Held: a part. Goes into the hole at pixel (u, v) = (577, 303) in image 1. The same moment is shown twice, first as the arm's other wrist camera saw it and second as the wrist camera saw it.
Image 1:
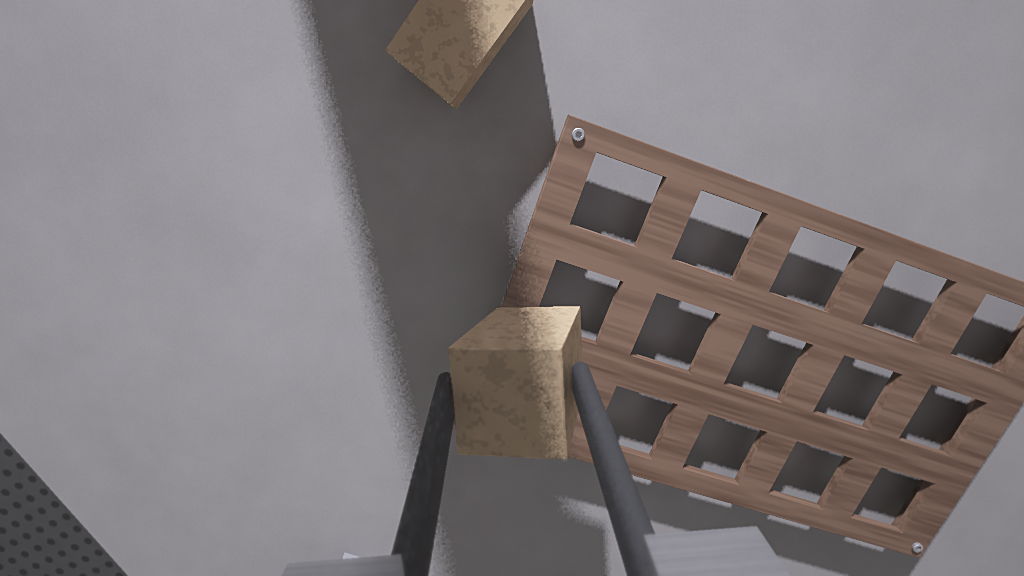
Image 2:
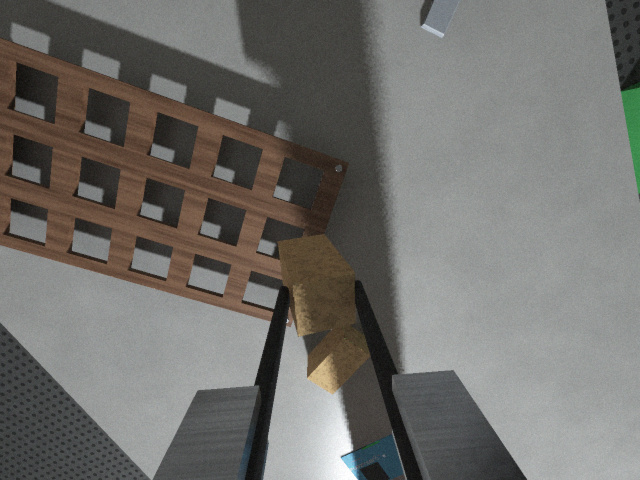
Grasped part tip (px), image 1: [540, 347]
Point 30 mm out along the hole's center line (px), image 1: [590, 329]
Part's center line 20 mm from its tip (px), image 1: [528, 367]
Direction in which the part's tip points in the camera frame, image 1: [0.22, -0.16, 0.96]
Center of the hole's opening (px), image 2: [280, 241]
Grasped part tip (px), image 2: [303, 258]
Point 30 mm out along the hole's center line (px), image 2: [274, 254]
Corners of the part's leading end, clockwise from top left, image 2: [277, 240], [324, 233], [326, 274], [282, 282]
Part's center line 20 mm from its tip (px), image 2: [311, 275]
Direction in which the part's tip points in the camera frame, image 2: [-0.26, -0.36, 0.89]
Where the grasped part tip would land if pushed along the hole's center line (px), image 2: [305, 238]
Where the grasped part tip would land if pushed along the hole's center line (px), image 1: [532, 307]
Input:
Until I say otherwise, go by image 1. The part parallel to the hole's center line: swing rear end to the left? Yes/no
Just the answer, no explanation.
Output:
No
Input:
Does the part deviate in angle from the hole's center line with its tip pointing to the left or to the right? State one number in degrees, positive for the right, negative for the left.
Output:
11.1
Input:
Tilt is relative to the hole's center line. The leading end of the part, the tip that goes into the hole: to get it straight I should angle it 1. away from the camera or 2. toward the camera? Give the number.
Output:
2
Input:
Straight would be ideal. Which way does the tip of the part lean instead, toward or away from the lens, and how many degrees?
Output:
Away from the lens, 10.4°
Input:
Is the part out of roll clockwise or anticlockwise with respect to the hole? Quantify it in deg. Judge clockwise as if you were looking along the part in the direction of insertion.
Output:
23.1 degrees anticlockwise
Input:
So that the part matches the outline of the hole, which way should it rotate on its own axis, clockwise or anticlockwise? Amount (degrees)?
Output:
23.1 degrees clockwise
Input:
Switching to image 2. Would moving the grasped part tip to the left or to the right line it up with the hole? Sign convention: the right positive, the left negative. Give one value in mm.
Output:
-16.9
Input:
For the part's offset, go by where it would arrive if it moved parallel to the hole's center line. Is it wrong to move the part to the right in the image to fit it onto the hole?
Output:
Yes
